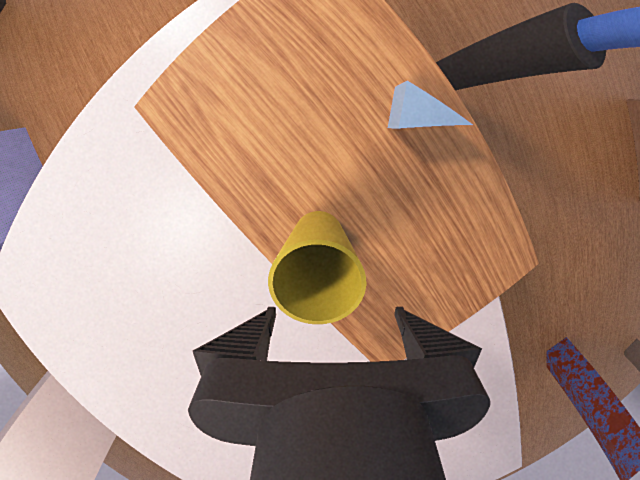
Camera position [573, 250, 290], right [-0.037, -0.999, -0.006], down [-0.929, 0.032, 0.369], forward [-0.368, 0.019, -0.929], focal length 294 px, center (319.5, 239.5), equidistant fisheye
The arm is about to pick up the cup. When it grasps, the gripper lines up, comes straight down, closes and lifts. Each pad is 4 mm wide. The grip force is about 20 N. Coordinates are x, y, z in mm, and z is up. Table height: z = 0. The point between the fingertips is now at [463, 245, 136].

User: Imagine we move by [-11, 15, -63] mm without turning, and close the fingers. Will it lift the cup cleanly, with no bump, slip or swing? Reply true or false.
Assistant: true

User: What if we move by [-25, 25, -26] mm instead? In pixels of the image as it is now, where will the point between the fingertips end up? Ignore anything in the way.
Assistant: [301, 319]

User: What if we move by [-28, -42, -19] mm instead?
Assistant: [390, 324]

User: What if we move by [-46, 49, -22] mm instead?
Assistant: [273, 343]

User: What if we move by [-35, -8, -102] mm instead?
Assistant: [340, 280]

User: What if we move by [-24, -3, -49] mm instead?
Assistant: [337, 300]

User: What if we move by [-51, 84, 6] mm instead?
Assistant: [224, 370]

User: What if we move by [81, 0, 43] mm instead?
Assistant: [337, 206]

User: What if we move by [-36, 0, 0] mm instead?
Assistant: [336, 351]
